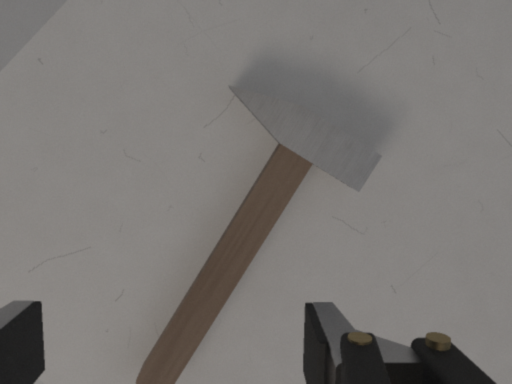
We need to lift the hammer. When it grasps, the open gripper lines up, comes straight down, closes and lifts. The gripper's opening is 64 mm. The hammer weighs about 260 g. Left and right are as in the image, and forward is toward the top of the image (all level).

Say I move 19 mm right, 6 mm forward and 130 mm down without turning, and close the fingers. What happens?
It's held firmly, and lifts cleanly.

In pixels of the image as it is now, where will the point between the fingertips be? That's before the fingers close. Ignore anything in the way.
(247, 213)

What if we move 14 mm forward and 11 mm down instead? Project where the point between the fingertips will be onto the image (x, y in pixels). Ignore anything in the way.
(180, 267)

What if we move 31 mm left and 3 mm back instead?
(47, 350)
